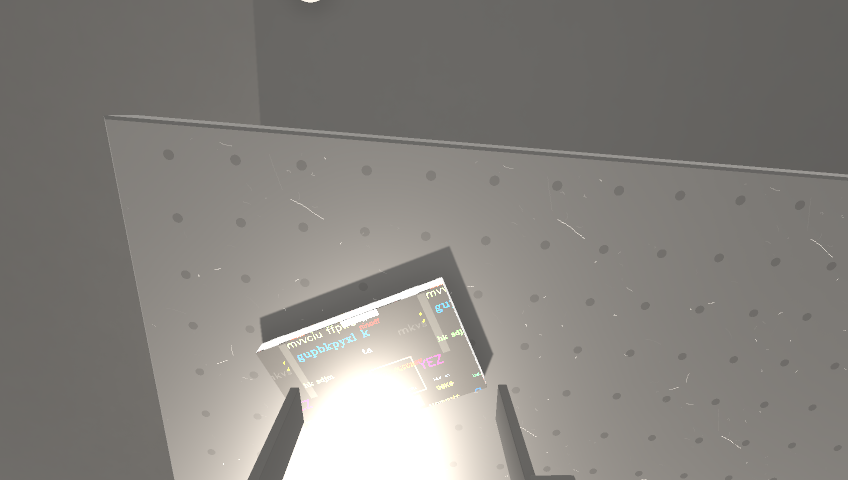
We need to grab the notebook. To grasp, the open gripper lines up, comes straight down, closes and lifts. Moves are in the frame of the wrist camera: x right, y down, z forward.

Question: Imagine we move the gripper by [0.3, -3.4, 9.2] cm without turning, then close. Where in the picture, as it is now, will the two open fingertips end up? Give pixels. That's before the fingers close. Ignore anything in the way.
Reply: [350, 294] and [473, 292]

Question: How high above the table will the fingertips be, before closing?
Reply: 0.5 cm

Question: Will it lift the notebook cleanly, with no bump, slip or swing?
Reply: No

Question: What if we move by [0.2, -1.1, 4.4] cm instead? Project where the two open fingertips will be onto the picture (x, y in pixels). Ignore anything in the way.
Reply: [331, 348] and [483, 346]

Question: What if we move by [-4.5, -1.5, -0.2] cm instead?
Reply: [195, 370] and [392, 367]

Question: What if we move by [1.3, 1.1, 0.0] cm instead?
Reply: [331, 429] and [526, 426]

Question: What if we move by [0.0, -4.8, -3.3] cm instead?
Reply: [269, 306] and [515, 303]
